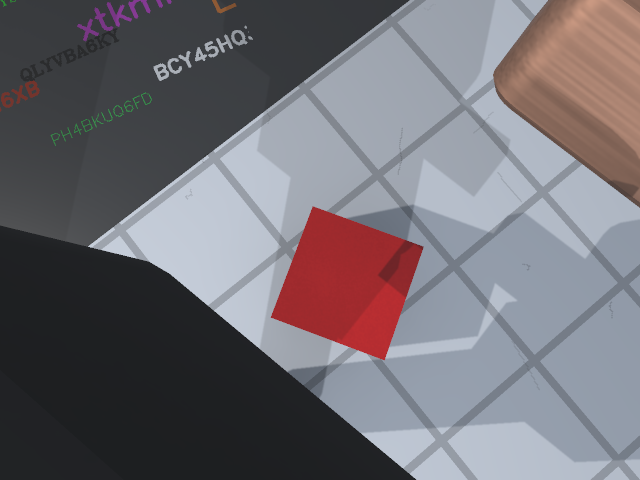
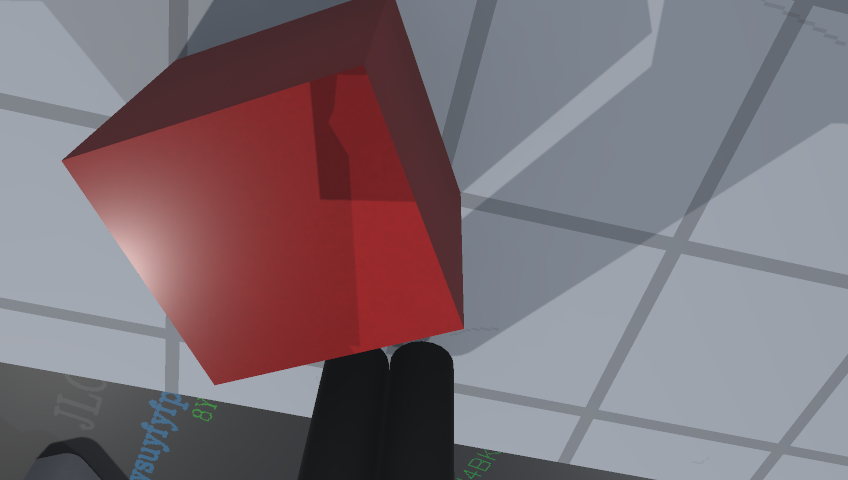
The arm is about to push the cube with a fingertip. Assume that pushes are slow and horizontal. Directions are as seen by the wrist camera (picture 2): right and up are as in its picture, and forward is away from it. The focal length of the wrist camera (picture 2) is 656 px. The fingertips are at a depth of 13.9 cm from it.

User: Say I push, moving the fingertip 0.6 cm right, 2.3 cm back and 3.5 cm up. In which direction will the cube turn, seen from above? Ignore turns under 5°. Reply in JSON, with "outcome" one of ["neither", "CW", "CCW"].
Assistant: {"outcome": "CCW"}

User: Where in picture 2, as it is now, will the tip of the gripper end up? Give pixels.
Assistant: (414, 201)

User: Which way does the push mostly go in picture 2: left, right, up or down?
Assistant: up

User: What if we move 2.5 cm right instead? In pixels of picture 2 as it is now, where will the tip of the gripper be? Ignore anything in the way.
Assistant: (507, 372)

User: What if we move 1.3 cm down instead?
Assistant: (389, 435)

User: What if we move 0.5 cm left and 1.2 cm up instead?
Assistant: (367, 316)

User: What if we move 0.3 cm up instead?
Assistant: (389, 358)
